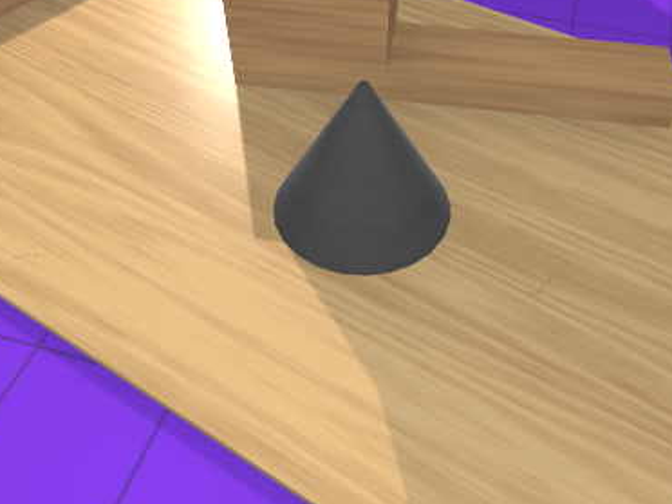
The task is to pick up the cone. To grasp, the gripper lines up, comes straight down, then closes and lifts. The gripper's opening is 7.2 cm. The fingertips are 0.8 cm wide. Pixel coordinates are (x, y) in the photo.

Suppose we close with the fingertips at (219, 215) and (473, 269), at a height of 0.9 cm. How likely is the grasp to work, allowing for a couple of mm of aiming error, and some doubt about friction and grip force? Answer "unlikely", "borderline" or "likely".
unlikely
